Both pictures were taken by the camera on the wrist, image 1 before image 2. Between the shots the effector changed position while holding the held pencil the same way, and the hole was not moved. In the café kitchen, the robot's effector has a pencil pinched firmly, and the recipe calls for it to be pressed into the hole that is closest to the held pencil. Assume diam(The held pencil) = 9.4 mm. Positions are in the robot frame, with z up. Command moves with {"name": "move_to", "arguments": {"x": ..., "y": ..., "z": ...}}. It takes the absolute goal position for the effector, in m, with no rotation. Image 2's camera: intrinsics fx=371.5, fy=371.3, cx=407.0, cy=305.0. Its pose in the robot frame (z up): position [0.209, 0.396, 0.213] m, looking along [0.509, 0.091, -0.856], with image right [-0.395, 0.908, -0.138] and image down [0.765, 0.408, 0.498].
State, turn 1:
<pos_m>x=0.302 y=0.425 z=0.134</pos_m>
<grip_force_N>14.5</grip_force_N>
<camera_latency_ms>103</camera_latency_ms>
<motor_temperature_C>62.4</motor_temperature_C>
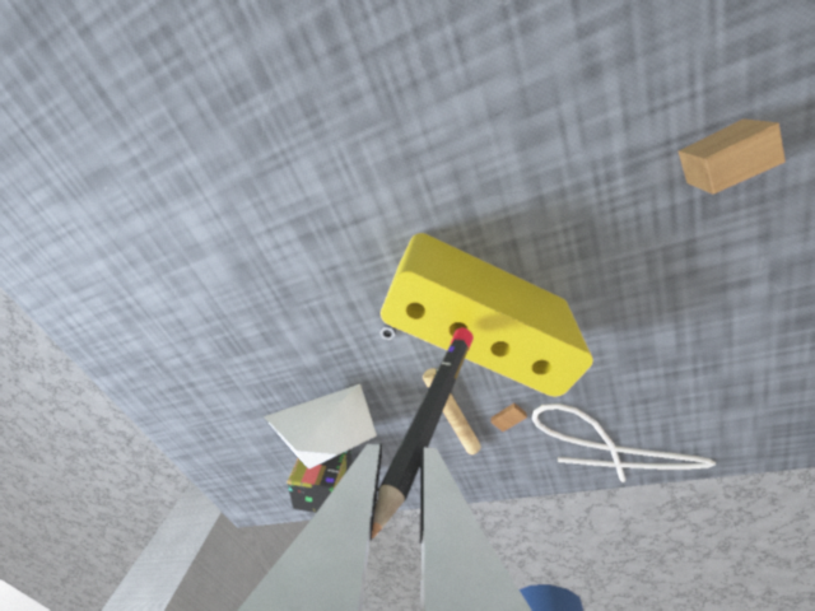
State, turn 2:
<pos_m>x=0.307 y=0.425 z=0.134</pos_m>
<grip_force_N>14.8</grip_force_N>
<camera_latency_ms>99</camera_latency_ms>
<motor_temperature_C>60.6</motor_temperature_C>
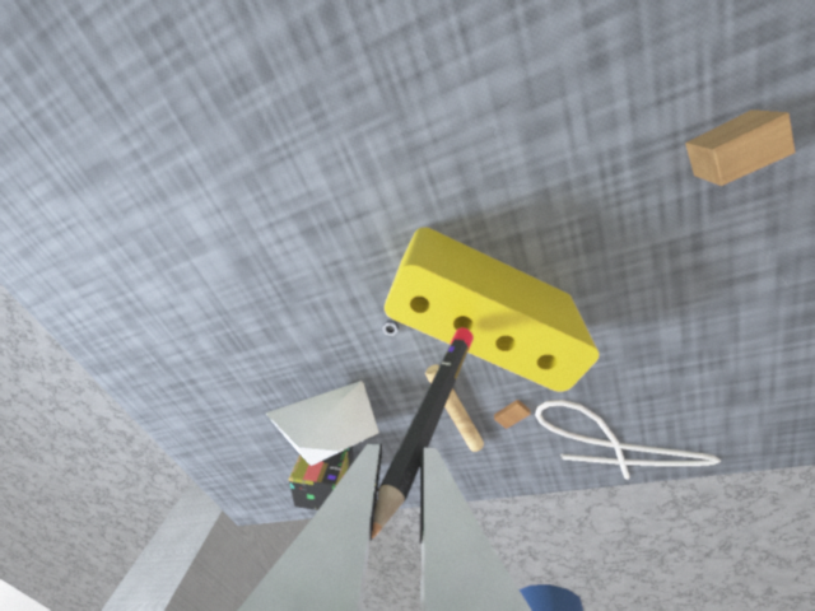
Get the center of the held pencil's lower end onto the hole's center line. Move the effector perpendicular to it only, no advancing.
{"name": "move_to", "arguments": {"x": 0.306, "y": 0.423, "z": 0.134}}
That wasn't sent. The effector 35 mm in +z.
{"name": "move_to", "arguments": {"x": 0.307, "y": 0.425, "z": 0.169}}
